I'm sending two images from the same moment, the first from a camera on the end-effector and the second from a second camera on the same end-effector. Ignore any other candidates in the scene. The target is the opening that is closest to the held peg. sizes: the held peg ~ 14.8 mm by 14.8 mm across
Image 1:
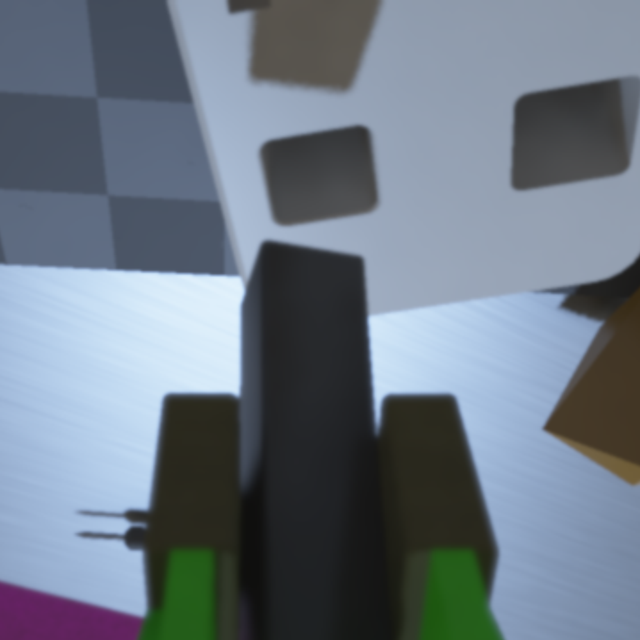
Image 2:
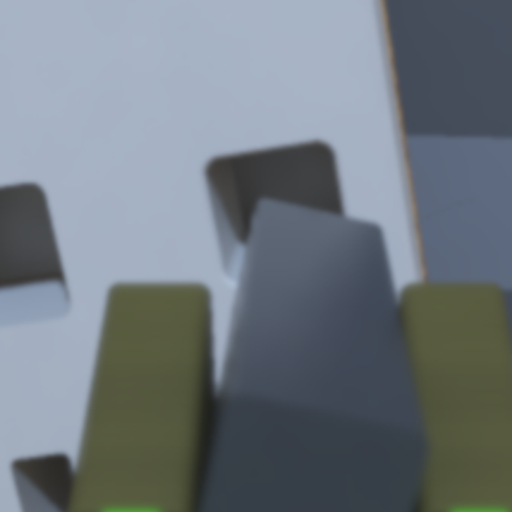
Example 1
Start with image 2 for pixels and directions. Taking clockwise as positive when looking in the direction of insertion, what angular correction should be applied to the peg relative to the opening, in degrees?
-23°
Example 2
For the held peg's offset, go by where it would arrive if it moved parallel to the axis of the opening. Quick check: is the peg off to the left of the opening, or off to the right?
It's off to the right.
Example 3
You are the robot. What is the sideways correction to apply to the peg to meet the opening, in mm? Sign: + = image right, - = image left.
-5.2 mm
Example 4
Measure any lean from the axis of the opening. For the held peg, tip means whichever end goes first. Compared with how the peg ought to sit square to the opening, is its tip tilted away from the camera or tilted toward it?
Away from the camera
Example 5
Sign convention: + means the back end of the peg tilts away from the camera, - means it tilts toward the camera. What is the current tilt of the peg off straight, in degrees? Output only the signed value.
-2
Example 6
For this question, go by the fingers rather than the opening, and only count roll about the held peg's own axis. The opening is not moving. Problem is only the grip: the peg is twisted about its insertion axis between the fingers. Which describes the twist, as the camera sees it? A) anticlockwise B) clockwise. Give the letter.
B
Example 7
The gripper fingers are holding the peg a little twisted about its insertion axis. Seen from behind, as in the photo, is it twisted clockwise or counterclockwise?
Clockwise
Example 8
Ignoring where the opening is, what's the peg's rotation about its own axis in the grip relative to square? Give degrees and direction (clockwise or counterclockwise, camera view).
13° clockwise
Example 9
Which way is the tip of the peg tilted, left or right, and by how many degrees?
Left, 3 degrees
